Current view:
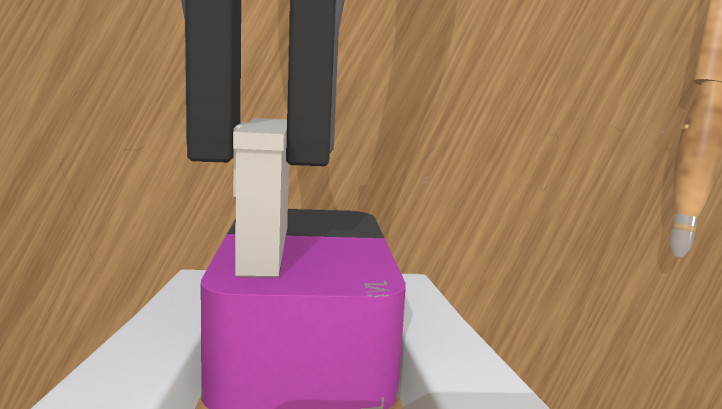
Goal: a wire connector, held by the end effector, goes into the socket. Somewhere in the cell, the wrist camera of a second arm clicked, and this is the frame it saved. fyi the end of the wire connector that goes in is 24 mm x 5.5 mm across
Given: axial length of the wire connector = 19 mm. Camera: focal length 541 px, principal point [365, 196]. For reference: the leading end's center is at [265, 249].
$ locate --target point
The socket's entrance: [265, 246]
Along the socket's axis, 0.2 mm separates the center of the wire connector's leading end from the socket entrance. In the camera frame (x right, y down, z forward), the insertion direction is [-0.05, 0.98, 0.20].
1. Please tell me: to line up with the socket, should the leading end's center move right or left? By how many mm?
0.0 mm
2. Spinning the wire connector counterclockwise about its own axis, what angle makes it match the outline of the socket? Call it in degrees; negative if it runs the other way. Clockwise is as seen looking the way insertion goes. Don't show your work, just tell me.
0
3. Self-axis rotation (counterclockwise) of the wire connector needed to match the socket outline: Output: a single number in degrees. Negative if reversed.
0
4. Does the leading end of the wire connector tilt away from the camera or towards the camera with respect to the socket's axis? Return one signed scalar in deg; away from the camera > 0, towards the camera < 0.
0
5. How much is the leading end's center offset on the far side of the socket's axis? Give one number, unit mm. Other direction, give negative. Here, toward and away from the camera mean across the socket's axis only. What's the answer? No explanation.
-2.4
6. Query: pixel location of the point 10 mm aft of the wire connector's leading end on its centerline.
[266, 184]
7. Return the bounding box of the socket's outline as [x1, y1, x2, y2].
[234, 225, 287, 273]
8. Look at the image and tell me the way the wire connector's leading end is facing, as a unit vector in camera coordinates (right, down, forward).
[-0.05, 0.98, 0.20]
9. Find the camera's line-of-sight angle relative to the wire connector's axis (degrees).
72
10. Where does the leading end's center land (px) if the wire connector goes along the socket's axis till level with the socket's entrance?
[264, 250]
